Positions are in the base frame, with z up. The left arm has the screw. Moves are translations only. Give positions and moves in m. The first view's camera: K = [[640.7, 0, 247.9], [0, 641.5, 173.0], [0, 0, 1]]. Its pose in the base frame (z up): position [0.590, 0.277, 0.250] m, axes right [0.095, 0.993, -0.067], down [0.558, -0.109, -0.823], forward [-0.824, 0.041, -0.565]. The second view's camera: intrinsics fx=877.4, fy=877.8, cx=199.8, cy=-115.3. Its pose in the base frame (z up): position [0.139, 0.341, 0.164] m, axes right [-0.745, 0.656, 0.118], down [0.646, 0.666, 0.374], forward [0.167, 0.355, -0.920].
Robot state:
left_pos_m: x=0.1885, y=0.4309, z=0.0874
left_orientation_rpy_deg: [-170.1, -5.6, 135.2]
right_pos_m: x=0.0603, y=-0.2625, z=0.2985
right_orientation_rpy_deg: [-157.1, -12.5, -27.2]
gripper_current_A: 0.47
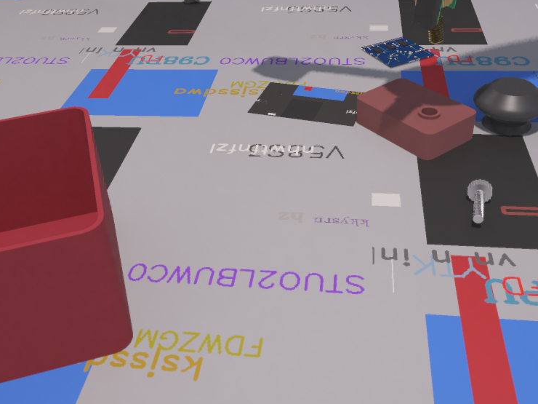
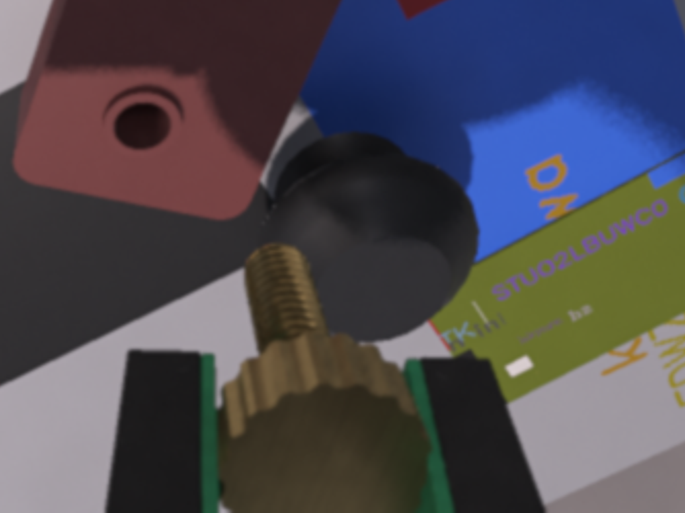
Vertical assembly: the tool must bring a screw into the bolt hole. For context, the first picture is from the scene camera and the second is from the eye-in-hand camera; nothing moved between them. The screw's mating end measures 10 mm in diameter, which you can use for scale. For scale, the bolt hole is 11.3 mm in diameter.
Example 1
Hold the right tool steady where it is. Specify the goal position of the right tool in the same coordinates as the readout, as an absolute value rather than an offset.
x=0.0603, y=-0.2625, z=0.2985
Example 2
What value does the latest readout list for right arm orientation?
[-157.1, -12.5, -27.2]
